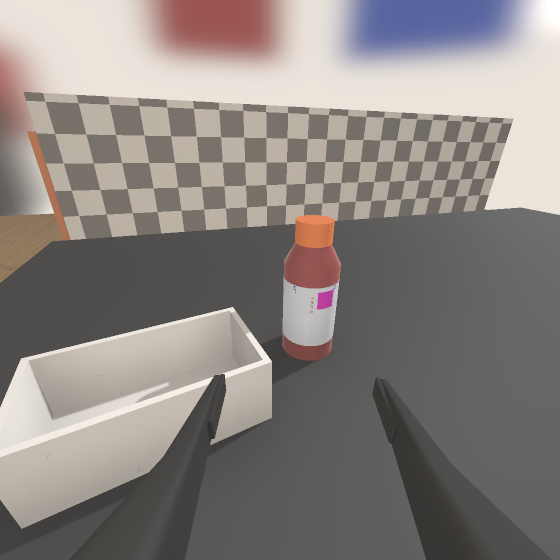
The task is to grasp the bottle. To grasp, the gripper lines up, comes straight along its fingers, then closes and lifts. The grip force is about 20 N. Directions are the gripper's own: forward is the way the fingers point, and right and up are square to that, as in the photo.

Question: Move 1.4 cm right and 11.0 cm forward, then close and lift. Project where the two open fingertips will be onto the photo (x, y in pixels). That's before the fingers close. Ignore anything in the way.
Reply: (270, 274) and (352, 276)

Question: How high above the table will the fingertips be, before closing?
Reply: 6.9 cm

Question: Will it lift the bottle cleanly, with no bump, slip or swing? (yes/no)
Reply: yes
